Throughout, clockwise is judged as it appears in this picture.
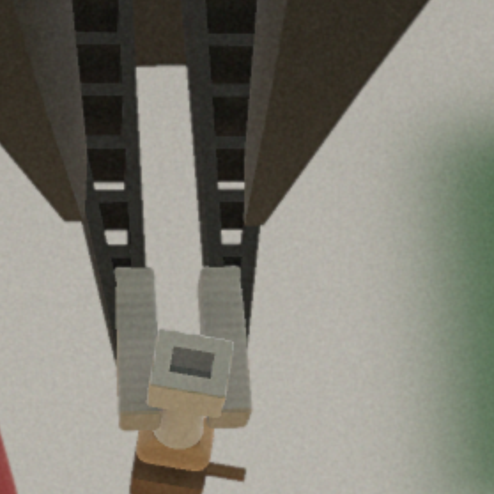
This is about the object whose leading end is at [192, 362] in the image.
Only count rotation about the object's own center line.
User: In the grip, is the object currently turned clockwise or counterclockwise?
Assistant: clockwise

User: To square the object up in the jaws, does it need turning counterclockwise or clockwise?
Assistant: counterclockwise
